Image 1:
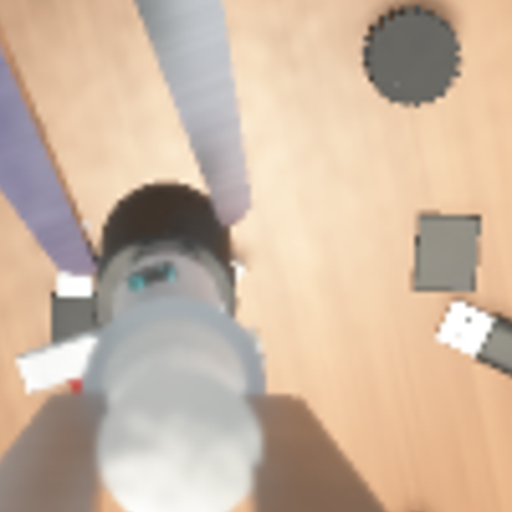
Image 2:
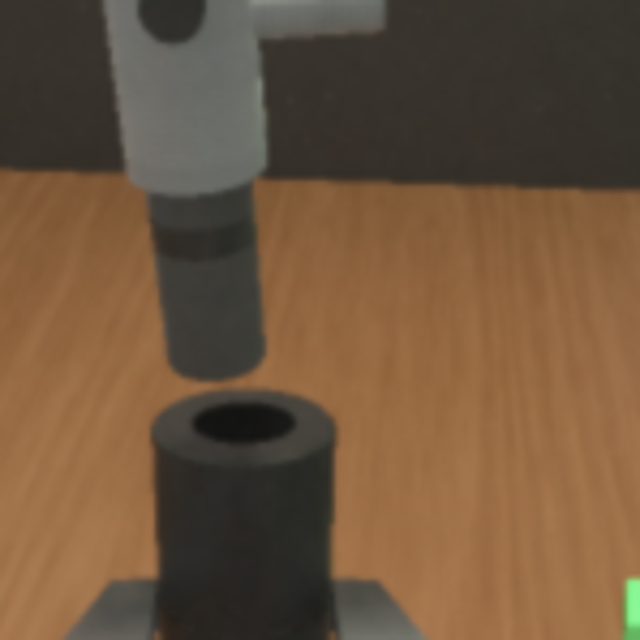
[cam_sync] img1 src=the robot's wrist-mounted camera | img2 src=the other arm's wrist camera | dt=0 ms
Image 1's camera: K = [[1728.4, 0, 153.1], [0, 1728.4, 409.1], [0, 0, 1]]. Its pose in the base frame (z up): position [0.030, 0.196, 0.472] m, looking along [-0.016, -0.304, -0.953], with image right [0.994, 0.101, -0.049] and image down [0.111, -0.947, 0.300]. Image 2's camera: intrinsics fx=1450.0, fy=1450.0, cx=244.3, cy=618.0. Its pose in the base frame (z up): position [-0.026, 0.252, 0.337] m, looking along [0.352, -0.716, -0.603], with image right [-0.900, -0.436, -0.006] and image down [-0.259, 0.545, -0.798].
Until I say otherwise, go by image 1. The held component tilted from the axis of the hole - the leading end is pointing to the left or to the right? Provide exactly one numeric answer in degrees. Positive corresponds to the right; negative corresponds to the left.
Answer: -1
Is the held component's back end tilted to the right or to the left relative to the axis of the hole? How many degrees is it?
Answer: 1° right
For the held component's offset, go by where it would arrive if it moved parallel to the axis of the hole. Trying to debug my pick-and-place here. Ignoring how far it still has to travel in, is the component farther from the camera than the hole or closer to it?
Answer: Closer
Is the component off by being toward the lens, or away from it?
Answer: Toward the lens, 6 mm.
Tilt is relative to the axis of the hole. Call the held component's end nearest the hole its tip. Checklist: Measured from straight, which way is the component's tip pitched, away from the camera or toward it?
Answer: The tip is pitched 9° away from the camera.
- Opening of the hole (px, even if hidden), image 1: (164, 304)
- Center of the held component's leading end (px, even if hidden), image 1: (164, 277)
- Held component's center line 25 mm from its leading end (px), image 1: (168, 320)
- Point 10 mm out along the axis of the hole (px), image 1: (163, 333)
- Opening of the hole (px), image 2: (243, 422)
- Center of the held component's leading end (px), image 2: (217, 358)
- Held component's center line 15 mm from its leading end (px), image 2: (200, 194)
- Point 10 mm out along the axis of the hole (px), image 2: (242, 320)
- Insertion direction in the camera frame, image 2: [0.01, 0.85, 0.52]
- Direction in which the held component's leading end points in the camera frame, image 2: [0.08, 0.78, 0.63]
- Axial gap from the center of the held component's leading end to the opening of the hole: 9 mm
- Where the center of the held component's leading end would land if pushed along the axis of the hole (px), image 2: (218, 449)
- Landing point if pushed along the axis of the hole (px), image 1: (165, 254)
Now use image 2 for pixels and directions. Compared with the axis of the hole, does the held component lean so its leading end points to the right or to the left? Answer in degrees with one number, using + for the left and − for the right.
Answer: -4
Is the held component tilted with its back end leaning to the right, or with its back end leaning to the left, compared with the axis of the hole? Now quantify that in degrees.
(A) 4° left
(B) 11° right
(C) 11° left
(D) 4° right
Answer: A
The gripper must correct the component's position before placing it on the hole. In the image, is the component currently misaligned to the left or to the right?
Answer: To the left
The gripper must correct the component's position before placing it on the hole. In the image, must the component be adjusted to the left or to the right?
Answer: To the right
